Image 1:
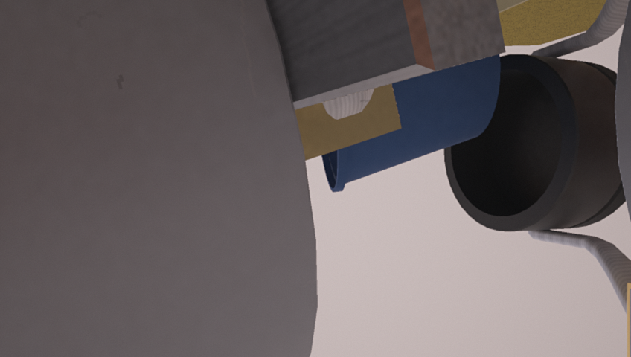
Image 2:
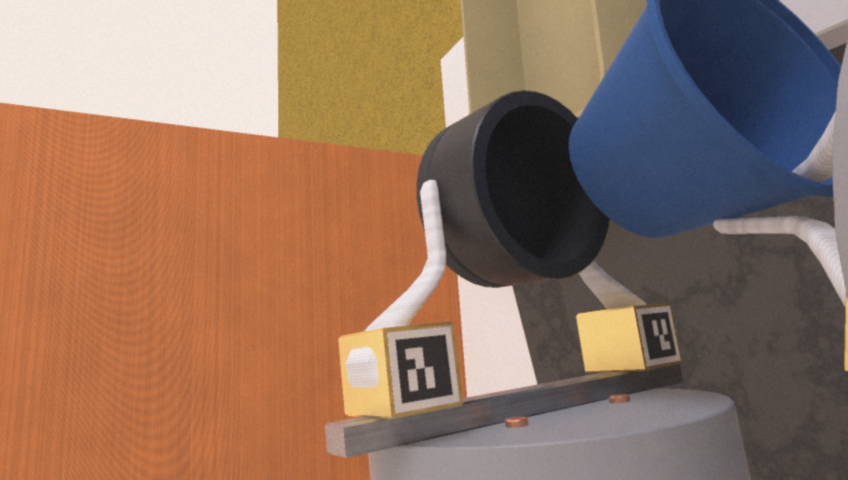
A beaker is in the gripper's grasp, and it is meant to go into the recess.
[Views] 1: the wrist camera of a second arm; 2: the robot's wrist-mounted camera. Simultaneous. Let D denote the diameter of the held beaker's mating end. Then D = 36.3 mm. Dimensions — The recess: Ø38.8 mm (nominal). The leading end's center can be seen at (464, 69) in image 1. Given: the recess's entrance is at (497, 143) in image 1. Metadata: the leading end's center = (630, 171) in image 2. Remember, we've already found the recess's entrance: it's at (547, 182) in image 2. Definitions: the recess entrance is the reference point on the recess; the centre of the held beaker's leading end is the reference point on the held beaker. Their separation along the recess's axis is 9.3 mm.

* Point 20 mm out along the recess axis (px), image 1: (433, 141)
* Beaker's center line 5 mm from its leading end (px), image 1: (446, 71)
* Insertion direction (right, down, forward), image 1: [0.94, 0.00, 0.33]
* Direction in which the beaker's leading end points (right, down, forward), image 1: [0.99, -0.12, 0.05]
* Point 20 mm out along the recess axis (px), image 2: (617, 158)
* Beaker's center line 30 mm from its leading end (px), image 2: (733, 94)
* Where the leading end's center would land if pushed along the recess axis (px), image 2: (600, 181)
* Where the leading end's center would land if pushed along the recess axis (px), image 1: (493, 72)
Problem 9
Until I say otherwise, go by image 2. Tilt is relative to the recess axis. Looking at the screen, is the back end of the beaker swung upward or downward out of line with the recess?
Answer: upward
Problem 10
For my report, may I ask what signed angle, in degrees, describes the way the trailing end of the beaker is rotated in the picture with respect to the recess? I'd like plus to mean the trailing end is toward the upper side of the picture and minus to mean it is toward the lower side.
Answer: +17°
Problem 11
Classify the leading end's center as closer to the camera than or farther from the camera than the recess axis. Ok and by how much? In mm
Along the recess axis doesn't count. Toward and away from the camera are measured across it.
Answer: Farther, 19.1 mm
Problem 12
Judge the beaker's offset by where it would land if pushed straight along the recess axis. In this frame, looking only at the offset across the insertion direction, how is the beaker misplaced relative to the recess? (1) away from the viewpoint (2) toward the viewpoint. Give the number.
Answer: 1
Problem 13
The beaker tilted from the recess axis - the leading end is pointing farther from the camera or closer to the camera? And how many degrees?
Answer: Farther, 3 deg
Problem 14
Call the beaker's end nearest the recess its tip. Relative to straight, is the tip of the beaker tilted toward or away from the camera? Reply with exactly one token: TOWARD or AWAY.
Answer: AWAY
